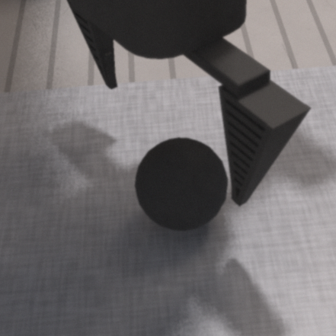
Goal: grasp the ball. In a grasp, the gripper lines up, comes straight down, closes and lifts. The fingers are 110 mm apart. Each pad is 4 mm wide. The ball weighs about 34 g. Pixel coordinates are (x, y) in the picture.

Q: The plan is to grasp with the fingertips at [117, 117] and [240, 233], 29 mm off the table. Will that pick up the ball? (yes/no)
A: yes
